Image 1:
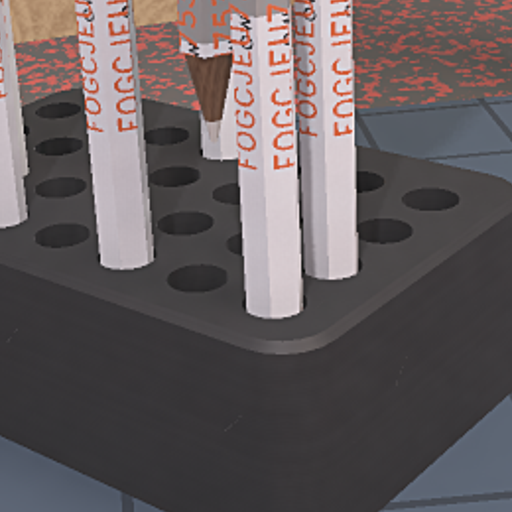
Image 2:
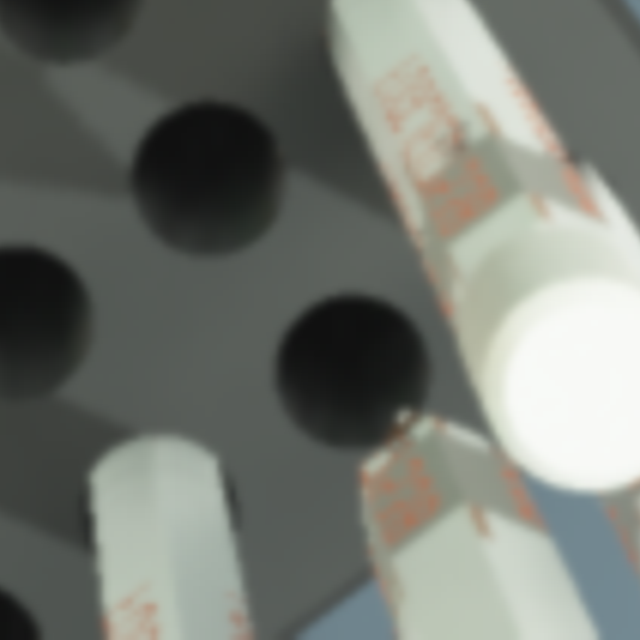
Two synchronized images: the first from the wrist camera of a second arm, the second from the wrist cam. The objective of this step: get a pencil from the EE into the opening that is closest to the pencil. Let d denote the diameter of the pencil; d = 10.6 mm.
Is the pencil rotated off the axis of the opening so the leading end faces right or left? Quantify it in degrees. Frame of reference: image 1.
0 deg

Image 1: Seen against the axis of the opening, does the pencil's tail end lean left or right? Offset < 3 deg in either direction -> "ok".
ok

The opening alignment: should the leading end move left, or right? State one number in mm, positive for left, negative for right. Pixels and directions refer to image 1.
4.6

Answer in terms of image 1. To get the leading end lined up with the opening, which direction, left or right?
Left

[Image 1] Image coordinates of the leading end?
[214, 141]

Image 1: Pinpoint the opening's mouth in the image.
[197, 278]

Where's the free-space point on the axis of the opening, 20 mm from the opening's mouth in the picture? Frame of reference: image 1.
[190, 177]

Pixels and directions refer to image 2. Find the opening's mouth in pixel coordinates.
[352, 371]

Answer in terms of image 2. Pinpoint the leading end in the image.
[406, 419]

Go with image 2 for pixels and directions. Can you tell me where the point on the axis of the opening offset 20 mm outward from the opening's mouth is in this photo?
[381, 456]

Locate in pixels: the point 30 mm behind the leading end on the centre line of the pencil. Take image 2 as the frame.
[466, 570]

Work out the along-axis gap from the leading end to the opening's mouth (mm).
26.6 mm

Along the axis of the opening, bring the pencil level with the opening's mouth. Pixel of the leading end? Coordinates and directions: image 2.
[366, 310]

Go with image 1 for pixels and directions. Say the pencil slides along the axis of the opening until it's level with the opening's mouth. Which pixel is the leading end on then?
[222, 276]

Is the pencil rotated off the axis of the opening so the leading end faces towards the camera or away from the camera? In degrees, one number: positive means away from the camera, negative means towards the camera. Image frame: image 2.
0

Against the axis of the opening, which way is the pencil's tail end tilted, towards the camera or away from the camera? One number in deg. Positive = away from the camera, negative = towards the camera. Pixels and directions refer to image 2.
0
